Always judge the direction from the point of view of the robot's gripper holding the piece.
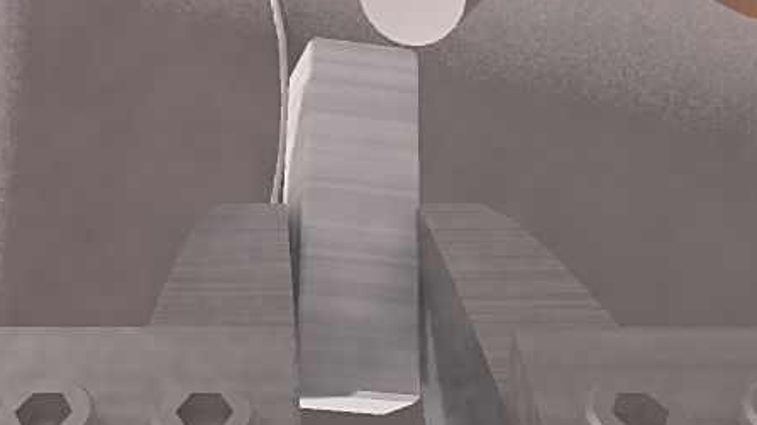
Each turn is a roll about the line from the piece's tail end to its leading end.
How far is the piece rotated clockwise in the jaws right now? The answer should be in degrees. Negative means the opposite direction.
+10

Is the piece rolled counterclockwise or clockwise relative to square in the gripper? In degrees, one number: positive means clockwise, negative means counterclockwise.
+10
